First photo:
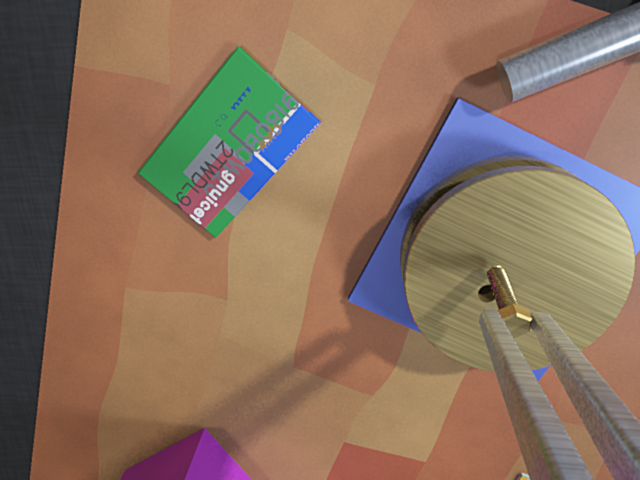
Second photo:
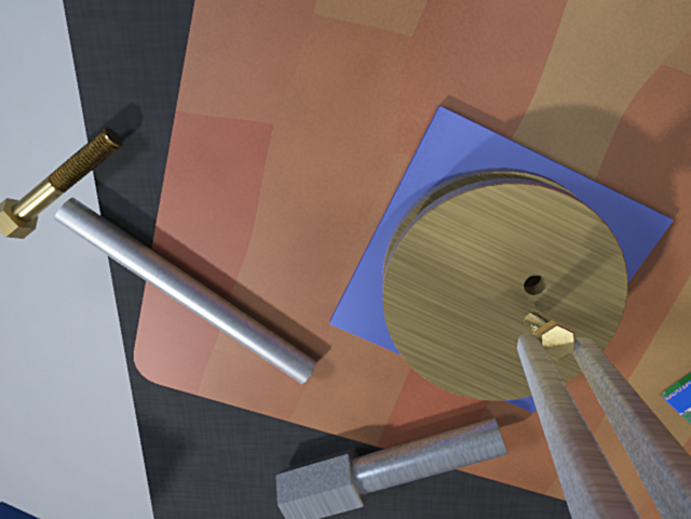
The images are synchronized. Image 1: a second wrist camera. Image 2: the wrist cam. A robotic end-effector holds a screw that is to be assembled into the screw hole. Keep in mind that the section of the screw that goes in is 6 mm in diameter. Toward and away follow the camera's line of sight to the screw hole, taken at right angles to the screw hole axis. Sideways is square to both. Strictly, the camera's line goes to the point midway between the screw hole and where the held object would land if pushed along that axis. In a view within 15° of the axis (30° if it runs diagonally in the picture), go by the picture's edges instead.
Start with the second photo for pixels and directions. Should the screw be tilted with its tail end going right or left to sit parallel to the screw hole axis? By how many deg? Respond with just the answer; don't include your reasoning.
7° left
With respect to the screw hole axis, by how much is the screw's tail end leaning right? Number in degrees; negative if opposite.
7
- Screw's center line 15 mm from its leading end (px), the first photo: (506, 302)
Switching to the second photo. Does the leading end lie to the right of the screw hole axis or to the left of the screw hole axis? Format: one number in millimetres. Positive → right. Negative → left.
-5.8
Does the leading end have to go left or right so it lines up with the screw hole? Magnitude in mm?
5.8 mm right
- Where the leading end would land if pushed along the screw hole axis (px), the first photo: (492, 266)
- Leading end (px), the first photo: (495, 272)
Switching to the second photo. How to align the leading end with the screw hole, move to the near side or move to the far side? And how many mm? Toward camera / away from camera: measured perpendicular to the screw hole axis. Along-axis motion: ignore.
8.7 mm to the near side
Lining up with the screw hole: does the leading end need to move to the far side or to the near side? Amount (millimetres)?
8.7 mm to the near side
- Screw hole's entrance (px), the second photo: (534, 285)
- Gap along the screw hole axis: 4.4 mm
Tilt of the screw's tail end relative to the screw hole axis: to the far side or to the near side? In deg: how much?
13° to the near side
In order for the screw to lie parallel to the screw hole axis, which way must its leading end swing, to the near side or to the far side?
Near side
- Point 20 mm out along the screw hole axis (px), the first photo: (502, 322)
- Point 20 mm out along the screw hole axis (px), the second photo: (552, 313)
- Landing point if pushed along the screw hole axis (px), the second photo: (530, 314)
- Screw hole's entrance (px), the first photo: (487, 293)
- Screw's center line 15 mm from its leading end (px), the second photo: (546, 332)
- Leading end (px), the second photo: (533, 320)
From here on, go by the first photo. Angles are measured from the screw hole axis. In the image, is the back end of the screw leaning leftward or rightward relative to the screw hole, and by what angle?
Leftward, 7°
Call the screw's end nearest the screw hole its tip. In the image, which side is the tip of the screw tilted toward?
Right
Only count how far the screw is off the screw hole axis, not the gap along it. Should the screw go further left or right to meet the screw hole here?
left
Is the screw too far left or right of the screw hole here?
right
